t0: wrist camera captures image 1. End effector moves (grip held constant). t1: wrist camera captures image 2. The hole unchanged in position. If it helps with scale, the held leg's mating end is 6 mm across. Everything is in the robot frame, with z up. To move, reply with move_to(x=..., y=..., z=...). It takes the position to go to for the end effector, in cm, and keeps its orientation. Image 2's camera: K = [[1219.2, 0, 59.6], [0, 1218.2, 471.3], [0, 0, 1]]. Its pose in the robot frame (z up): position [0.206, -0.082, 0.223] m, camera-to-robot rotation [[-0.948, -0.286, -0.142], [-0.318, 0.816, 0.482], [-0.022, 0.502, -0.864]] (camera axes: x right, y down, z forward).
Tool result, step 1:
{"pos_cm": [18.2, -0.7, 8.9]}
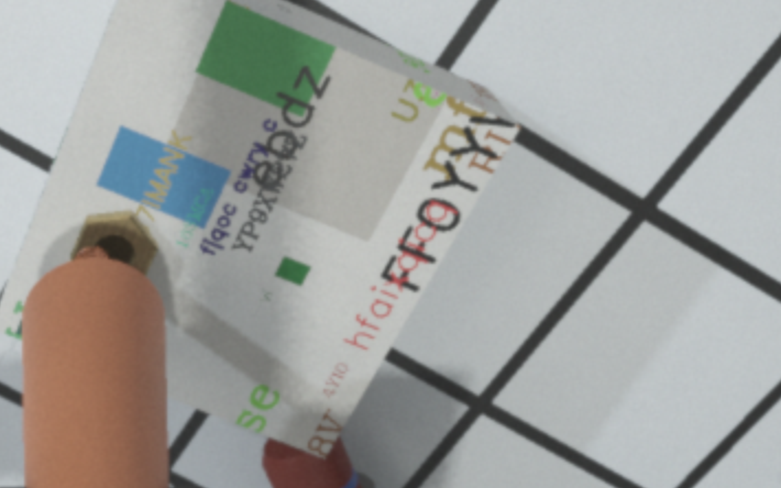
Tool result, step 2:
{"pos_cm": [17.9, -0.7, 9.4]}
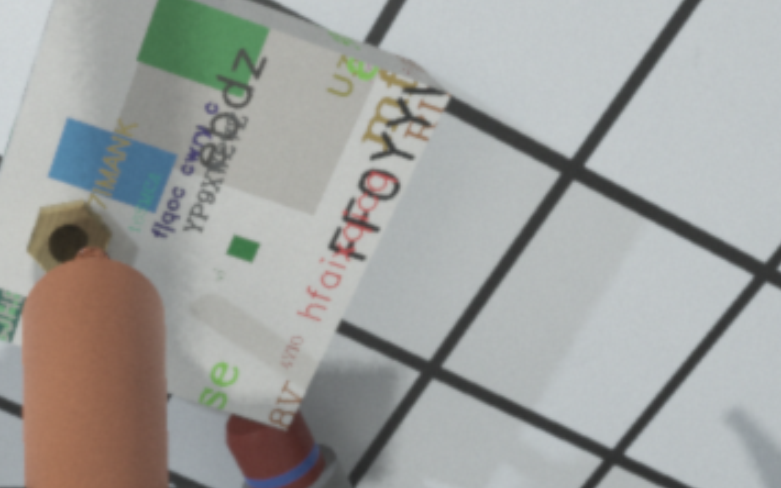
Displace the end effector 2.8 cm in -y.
move_to(x=17.9, y=-3.5, z=9.4)

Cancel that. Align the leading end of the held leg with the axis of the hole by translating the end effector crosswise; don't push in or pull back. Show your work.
Now at [17.9, -0.7, 9.4]
Move by [0.4, 0.1, 0.0]
x: 17.9 + 0.4 = 18.3
y: -0.7 + 0.1 = -0.6
z: 9.4 + 0.0 = 9.4
So: move_to(x=18.3, y=-0.6, z=9.4)

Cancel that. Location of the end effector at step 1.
[18.2, -0.7, 8.9]
